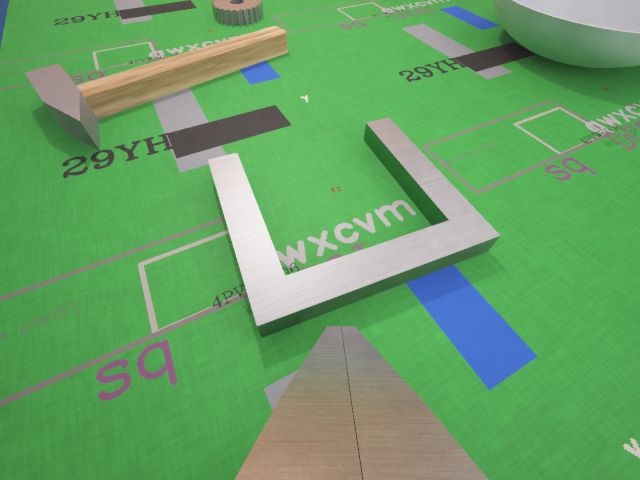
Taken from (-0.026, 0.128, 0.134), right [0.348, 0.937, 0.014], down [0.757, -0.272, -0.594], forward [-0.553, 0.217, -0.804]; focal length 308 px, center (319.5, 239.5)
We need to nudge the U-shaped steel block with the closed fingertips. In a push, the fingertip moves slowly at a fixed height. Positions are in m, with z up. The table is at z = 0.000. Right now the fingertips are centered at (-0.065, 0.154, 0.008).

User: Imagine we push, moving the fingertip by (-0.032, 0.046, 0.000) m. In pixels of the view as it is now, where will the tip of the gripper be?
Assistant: (400, 242)

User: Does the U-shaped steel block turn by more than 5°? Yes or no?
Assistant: Yes

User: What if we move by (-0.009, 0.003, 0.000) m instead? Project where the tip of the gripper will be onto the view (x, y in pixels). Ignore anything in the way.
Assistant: (339, 310)

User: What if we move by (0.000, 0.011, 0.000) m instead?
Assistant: (363, 323)
